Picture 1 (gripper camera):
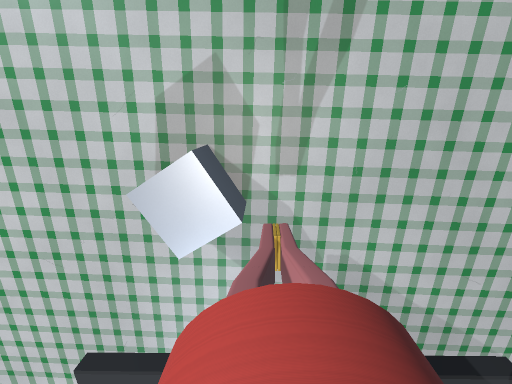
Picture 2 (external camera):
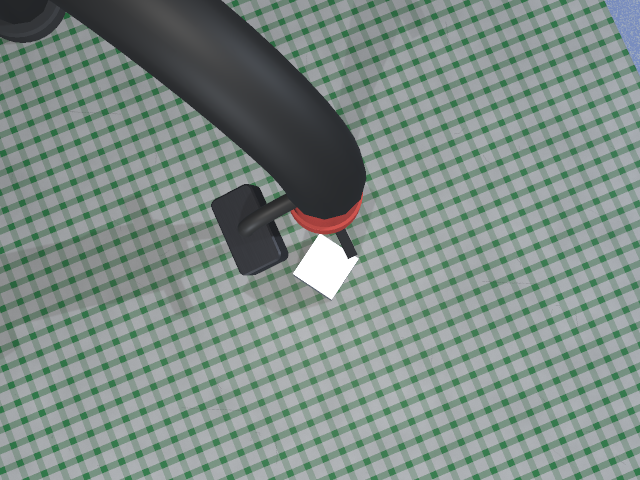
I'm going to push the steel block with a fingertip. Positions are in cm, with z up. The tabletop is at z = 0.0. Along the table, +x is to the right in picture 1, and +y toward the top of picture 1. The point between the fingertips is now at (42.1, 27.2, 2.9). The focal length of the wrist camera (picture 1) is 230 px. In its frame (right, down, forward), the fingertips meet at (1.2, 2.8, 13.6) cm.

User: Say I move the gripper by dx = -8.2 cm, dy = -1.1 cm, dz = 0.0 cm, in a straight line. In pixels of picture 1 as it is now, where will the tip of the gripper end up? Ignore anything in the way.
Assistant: (141, 253)

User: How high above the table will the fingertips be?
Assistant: 2.9 cm

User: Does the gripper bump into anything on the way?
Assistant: Yes

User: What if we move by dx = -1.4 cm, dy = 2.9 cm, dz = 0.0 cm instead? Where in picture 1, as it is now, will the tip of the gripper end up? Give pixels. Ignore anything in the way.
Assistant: (252, 192)

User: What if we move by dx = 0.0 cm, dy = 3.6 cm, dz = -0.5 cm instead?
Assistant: (276, 178)
